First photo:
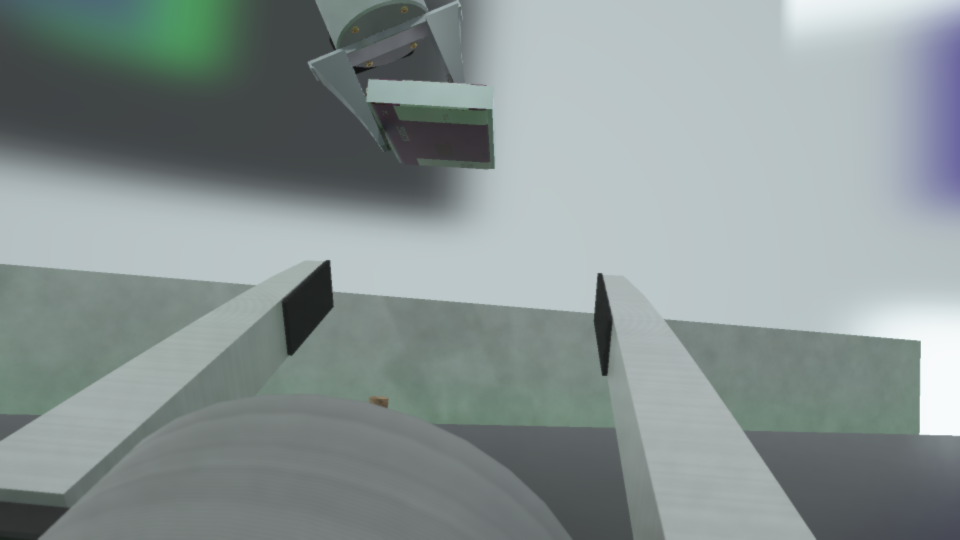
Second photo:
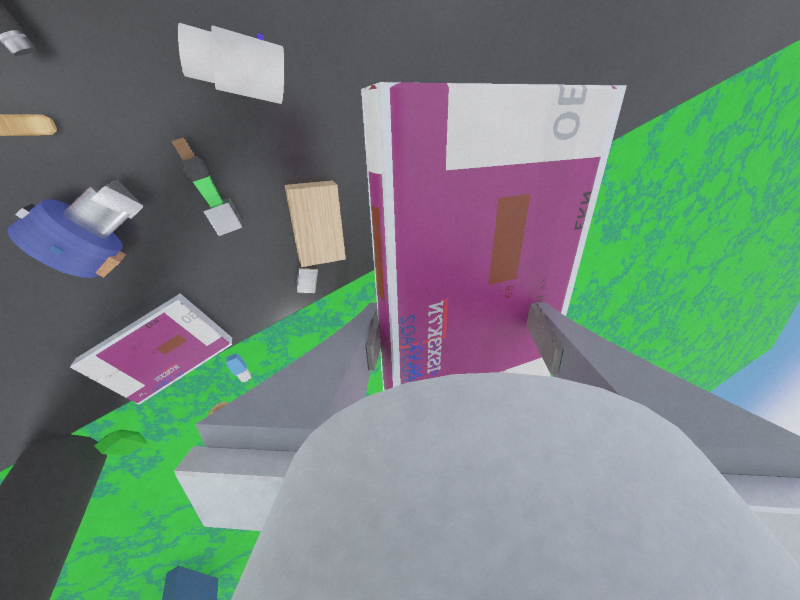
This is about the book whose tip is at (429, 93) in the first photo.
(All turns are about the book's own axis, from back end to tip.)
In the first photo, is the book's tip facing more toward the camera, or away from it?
toward

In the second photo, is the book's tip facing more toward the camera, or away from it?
away

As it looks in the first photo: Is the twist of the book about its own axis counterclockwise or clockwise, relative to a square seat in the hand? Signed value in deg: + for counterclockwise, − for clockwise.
-28
